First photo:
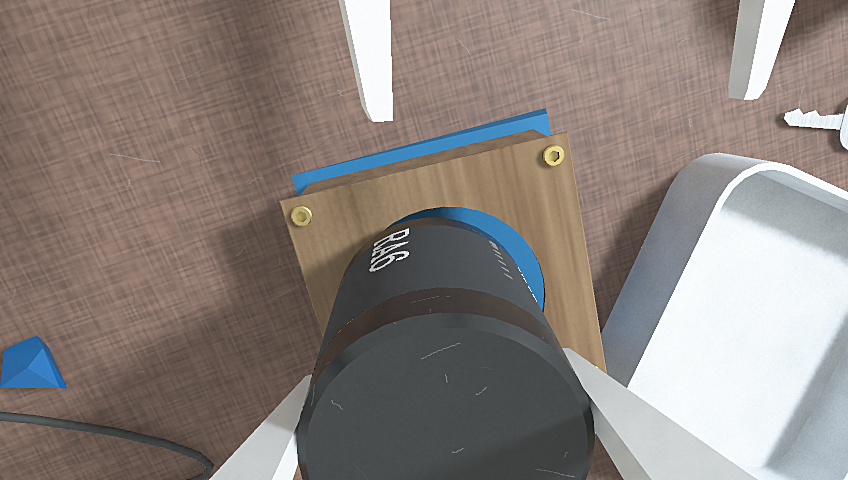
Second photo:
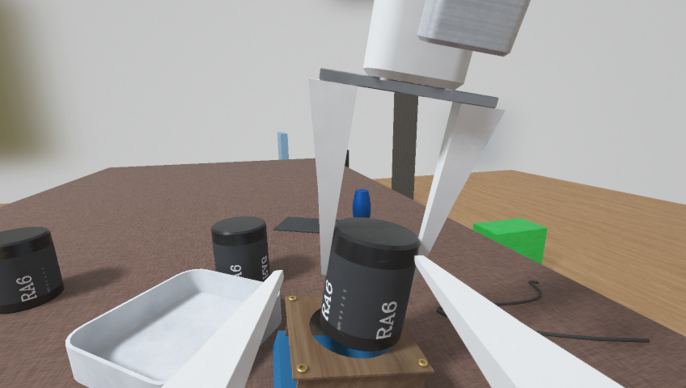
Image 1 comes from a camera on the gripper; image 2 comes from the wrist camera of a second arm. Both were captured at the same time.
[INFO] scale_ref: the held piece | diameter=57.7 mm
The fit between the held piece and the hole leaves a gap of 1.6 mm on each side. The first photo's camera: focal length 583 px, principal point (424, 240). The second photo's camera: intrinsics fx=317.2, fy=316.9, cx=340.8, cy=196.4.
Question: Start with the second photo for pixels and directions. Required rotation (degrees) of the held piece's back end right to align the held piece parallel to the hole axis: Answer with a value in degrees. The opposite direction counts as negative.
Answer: -0.1

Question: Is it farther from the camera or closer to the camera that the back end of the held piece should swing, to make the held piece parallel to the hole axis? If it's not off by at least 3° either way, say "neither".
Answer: neither

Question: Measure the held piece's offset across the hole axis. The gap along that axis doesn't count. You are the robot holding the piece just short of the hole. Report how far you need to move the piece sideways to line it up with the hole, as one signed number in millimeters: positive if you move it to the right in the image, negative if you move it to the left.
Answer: -5 mm

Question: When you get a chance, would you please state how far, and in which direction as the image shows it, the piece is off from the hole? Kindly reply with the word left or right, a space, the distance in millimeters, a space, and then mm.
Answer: right 5 mm

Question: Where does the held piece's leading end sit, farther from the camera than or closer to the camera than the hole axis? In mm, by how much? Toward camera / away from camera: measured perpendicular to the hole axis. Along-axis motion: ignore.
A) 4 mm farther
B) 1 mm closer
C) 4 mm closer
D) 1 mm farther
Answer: D
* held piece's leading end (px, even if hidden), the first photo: (432, 306)
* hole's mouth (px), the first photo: (447, 301)
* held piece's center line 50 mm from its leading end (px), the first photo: (441, 395)
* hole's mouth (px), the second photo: (352, 327)
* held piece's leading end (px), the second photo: (359, 324)
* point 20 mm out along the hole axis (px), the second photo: (356, 301)
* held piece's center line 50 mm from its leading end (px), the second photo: (371, 259)
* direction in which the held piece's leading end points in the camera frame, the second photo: [-0.14, 0.97, 0.21]
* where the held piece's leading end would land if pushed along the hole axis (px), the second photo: (359, 327)
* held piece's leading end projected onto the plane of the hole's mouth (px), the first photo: (431, 303)

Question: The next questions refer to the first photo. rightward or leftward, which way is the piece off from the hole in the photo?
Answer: leftward

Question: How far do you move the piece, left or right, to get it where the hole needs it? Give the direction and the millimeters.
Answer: 5 mm right
